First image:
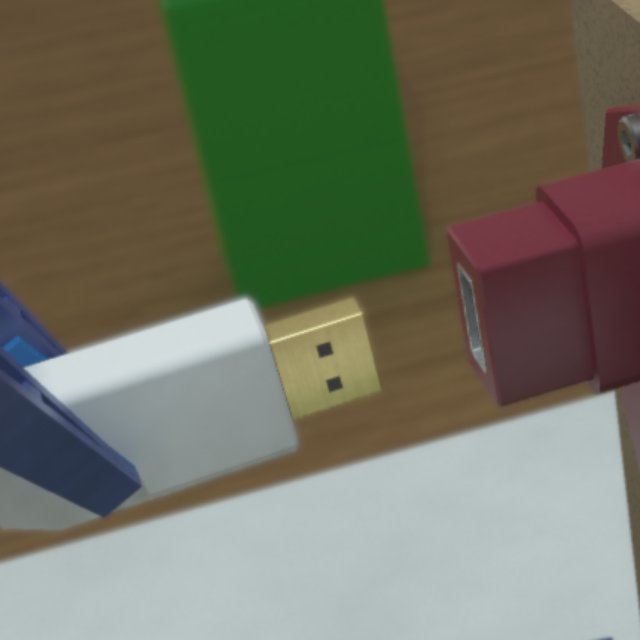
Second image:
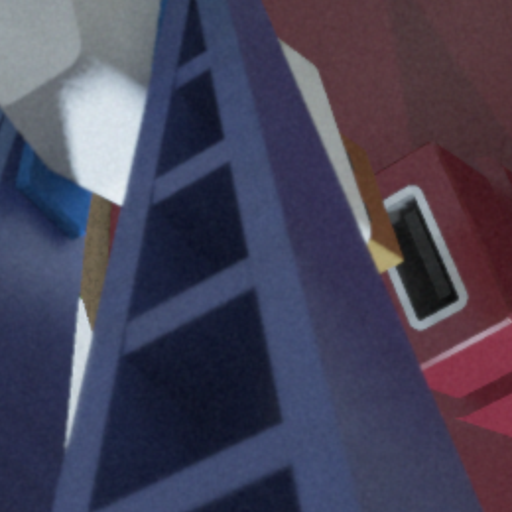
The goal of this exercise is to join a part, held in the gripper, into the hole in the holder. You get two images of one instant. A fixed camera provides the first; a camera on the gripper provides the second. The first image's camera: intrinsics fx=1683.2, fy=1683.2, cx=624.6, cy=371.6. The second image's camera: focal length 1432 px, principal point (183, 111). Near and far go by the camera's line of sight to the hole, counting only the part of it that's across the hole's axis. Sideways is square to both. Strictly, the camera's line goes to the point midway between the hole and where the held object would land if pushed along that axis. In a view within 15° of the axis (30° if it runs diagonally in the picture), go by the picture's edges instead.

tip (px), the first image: (369, 343)
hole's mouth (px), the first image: (472, 318)
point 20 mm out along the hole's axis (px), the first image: (318, 362)
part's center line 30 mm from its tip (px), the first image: (131, 420)
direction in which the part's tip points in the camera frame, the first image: [0.92, -0.31, 0.24]
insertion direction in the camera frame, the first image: [0.92, -0.28, 0.28]
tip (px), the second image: (364, 214)
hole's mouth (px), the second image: (415, 256)
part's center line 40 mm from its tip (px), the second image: (97, 45)
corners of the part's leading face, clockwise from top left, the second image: (325, 171), (366, 149), (405, 261), (362, 283)
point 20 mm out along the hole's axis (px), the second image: (316, 205)
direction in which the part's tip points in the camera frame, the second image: [0.56, 0.35, 0.75]
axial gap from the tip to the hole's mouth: 13 mm
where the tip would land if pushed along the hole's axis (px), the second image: (426, 248)
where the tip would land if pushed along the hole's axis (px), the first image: (469, 314)
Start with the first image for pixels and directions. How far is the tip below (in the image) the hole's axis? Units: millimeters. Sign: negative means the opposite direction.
0
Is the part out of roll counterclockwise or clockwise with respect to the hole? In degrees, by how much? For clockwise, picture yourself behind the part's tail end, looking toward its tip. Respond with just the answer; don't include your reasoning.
clockwise, 3°
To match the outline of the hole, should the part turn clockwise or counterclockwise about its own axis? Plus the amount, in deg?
counterclockwise, 3°
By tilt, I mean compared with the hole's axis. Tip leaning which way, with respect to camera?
Toward the camera.
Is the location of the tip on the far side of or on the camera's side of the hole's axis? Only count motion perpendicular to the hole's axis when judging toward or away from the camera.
far side
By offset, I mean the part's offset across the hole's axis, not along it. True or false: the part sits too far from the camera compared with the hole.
True
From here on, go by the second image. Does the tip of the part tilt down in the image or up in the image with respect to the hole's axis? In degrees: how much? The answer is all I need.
down, 2°
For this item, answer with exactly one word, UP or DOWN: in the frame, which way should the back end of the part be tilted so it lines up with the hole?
DOWN
